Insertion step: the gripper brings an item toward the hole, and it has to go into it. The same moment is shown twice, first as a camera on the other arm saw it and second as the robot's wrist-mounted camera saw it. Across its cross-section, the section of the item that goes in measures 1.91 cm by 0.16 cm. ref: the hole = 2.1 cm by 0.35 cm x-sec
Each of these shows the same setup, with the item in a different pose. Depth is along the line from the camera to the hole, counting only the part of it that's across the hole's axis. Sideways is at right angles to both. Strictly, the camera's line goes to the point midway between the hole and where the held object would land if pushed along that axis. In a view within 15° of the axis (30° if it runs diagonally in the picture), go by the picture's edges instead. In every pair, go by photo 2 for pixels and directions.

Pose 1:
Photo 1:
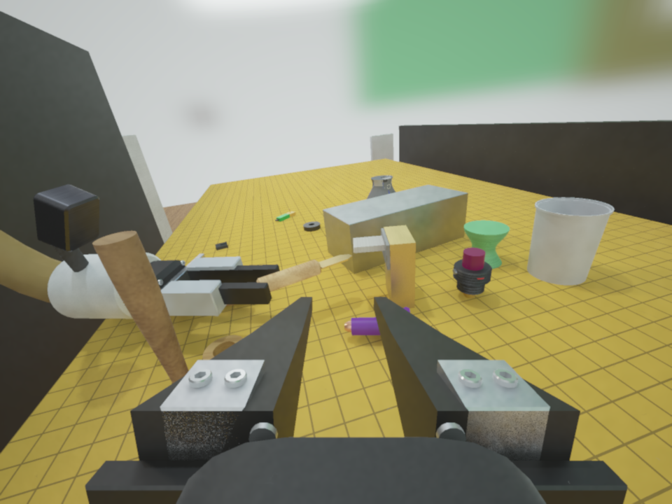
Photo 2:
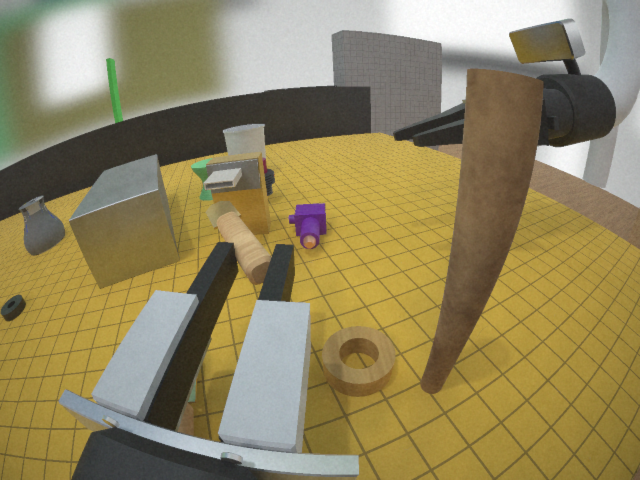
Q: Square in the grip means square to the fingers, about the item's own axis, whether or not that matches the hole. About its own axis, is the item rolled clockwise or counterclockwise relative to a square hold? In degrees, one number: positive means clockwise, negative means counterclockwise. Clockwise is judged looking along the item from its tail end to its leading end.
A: -12.4

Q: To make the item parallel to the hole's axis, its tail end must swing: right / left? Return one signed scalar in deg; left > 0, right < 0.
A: 27.8

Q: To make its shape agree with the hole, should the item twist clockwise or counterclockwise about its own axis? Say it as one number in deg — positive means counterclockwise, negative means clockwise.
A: -9.0

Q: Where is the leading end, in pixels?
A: (215, 203)

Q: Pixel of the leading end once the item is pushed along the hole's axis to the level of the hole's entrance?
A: (216, 201)

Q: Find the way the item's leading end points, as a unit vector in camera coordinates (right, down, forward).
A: [-0.53, -0.43, 0.73]

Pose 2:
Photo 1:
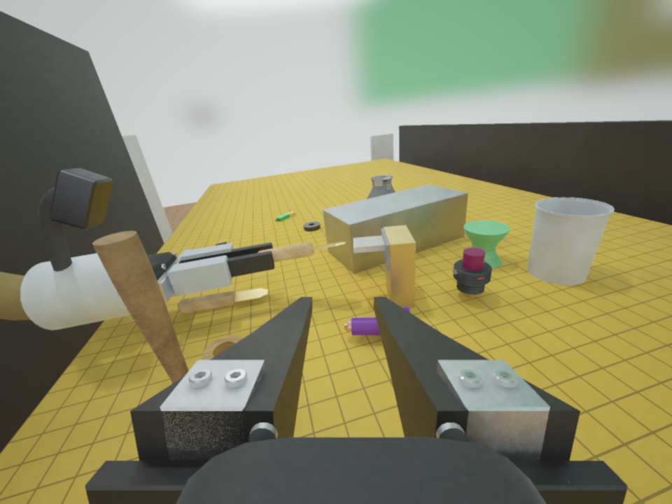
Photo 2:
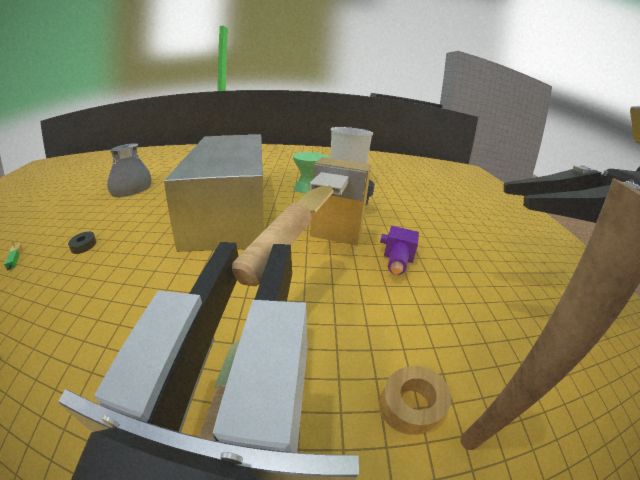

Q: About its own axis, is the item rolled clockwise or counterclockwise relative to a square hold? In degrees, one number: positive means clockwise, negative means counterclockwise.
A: -17.3

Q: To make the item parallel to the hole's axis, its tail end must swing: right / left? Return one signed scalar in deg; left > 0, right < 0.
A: -9.1

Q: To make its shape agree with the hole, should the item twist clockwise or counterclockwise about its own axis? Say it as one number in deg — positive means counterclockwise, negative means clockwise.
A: -17.8

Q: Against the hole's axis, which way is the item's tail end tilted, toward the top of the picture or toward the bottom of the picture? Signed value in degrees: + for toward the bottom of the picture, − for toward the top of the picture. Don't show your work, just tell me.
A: 8.7

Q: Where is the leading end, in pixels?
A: (325, 186)

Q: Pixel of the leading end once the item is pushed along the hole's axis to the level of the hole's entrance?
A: (328, 183)

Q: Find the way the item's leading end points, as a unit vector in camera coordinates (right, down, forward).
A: [0.42, -0.57, 0.71]

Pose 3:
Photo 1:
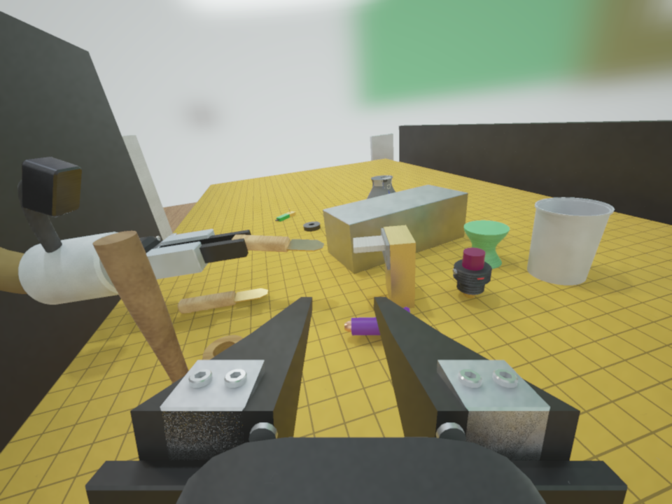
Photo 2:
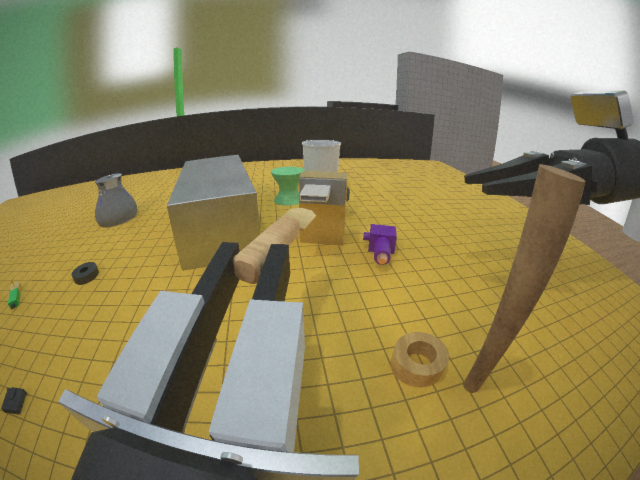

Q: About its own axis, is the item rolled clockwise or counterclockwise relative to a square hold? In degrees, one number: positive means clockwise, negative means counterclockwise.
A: 10.3

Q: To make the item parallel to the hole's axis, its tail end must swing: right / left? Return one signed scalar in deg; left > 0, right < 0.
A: -8.9

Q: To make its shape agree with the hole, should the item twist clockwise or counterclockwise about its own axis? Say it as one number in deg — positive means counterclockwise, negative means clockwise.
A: 9.5

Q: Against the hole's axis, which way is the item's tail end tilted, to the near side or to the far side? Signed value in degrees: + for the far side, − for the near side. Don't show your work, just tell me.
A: -1.1

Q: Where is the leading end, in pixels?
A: (306, 209)

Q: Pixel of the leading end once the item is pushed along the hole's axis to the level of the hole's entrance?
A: (312, 196)

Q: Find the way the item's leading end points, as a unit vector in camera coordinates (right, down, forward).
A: [0.26, -0.38, 0.89]

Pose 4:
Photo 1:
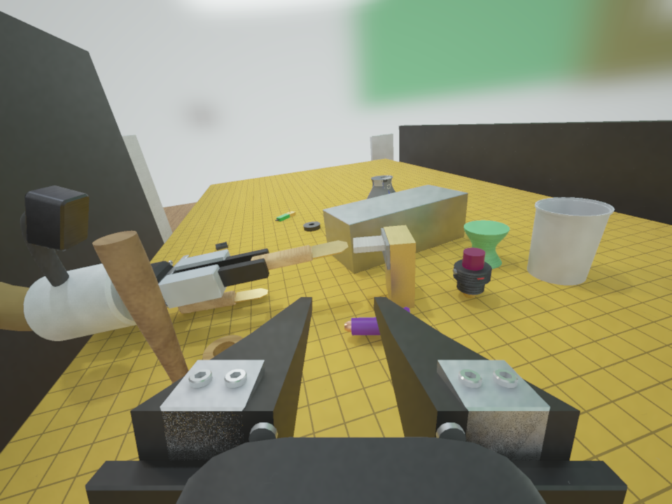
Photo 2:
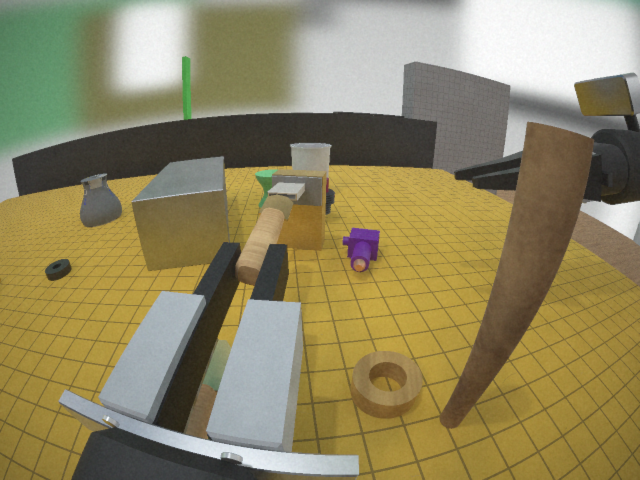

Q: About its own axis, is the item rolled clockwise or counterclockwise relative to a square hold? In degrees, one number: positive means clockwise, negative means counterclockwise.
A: 13.8

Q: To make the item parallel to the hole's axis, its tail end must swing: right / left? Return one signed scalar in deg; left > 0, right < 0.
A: 6.4

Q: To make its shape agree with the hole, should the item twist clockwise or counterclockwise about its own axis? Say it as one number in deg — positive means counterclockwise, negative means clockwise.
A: 13.8

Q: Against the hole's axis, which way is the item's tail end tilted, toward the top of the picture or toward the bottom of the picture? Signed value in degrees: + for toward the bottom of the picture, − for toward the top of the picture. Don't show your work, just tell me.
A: 5.2

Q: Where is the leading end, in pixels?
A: (282, 196)

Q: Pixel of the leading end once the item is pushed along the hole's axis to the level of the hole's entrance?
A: (284, 194)

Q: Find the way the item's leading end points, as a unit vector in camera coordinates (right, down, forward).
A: [0.05, -0.51, 0.86]

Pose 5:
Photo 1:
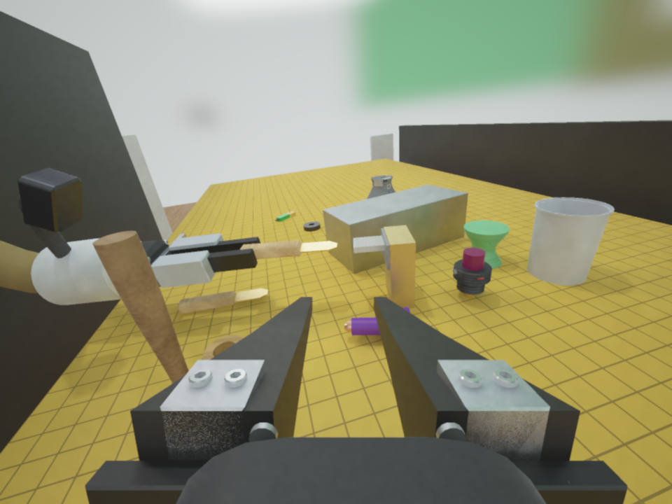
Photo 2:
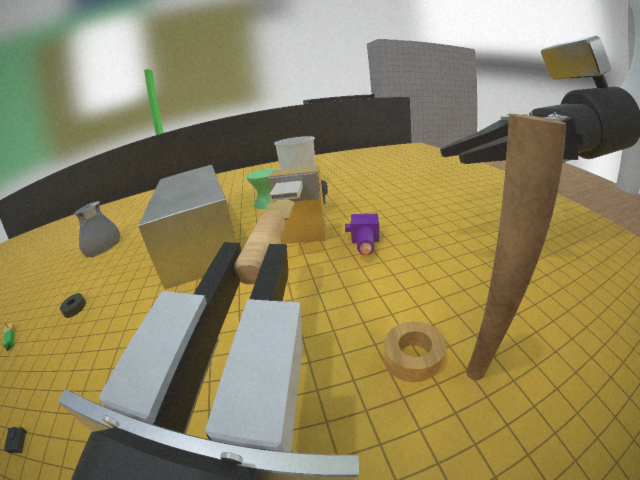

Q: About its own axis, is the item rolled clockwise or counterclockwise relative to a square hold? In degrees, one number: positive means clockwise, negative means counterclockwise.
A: -5.6

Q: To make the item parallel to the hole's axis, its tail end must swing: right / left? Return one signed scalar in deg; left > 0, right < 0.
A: -0.2

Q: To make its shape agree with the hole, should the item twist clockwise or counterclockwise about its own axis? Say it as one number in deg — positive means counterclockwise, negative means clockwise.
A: 1.3

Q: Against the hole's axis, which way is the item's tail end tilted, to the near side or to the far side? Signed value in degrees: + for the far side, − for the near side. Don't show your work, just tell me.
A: -0.3

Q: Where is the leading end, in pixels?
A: (283, 200)

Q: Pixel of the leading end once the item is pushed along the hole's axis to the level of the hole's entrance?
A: (286, 193)

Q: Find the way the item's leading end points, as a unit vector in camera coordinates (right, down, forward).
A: [0.05, -0.47, 0.88]

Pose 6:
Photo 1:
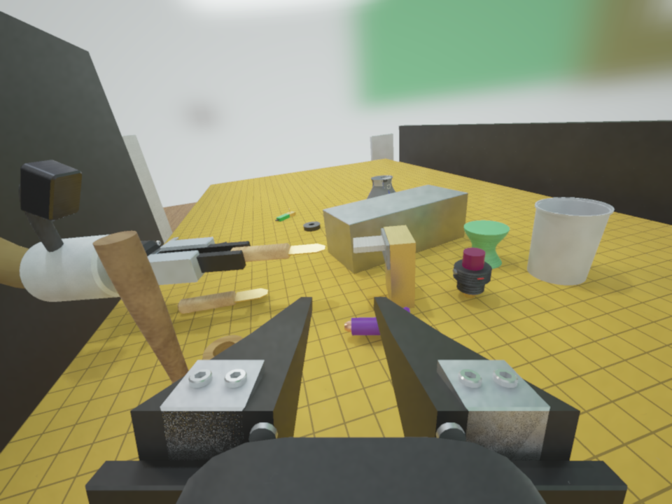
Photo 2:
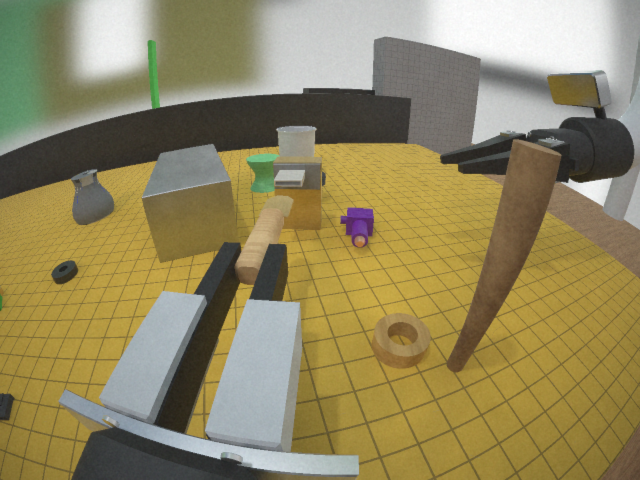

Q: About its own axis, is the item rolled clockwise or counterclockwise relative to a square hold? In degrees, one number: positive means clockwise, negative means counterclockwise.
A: 0.0

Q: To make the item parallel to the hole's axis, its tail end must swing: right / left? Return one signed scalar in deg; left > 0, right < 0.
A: 0.0

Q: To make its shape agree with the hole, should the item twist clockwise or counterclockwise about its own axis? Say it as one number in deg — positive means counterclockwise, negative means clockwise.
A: 0.0

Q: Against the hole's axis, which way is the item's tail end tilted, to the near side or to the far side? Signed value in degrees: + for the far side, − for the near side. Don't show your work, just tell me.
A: 0.0

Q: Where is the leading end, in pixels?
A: (282, 196)

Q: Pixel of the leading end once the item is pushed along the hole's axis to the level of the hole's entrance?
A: (287, 183)

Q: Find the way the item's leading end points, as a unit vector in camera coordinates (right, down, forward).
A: [0.05, -0.51, 0.86]
